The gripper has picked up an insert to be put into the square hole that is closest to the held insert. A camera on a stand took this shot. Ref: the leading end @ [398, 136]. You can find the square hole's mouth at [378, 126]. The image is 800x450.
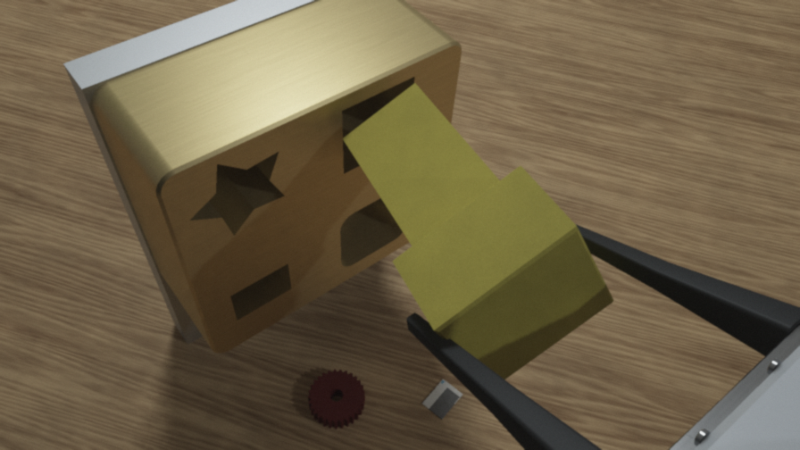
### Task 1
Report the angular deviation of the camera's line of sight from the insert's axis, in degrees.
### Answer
42 degrees
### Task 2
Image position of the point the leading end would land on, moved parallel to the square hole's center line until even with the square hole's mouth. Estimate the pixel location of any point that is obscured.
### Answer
[378, 118]
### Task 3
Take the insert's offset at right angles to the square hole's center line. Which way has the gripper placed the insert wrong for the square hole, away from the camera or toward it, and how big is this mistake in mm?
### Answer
Toward the camera, 4.2 mm.
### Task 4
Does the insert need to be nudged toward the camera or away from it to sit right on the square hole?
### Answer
Away from it
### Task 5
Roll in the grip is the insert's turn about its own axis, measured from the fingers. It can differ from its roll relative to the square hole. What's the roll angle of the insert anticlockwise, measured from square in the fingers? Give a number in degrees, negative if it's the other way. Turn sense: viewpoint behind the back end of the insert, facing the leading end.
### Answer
+28
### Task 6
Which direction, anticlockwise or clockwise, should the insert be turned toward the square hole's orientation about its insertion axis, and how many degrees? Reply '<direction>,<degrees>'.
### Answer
clockwise,27
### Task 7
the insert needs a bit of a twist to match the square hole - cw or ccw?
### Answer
cw
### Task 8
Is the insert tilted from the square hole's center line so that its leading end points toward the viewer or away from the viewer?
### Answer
away
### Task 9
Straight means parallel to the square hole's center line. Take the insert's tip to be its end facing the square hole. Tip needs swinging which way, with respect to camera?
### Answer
Toward the camera.
